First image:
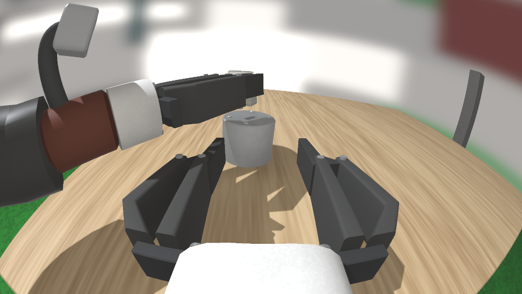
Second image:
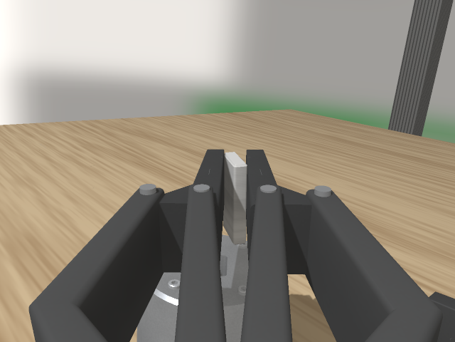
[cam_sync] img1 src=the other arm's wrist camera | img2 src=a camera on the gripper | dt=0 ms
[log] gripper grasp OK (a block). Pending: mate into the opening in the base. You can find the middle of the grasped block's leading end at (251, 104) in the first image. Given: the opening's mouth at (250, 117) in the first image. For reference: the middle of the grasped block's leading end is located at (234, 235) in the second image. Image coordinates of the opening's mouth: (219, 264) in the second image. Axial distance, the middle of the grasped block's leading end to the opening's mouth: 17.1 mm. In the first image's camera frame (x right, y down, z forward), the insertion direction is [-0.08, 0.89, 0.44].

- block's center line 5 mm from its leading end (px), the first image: (251, 100)
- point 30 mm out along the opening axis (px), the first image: (252, 92)
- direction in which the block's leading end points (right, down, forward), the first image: [0.02, 0.90, 0.44]
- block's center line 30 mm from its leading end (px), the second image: (234, 164)
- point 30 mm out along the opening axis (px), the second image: (225, 199)
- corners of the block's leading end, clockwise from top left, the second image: (225, 227), (233, 226), (244, 243), (234, 244)
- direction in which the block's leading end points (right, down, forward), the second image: [0.00, 0.94, 0.35]
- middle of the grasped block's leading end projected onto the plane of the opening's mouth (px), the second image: (230, 272)
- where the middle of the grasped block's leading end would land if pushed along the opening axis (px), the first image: (250, 119)
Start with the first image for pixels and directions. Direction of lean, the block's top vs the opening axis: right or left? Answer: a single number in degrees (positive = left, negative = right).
6.1
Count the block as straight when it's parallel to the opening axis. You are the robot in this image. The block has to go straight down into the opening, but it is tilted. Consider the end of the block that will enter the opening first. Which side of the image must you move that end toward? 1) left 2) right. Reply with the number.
1
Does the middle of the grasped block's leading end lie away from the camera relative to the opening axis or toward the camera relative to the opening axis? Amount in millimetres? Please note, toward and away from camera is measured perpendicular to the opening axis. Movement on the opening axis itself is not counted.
toward, 7 mm
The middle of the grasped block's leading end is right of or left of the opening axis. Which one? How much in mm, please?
0 mm
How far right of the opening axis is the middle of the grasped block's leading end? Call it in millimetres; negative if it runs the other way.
0
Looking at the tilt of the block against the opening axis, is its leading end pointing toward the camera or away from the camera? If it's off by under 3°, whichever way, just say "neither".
neither
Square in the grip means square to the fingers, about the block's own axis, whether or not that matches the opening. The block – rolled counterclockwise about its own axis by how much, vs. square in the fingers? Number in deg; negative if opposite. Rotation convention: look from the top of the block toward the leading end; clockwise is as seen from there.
16.7
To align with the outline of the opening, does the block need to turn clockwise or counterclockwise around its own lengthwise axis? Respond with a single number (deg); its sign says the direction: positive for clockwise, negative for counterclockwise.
16.7
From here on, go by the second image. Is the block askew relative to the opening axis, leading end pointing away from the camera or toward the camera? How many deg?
away, 4.0°
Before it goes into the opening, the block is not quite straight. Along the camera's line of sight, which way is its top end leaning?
Toward the camera
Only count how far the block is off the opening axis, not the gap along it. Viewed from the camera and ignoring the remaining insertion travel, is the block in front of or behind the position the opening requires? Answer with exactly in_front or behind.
in_front
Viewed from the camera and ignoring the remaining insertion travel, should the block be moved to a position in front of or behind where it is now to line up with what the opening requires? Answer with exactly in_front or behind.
behind
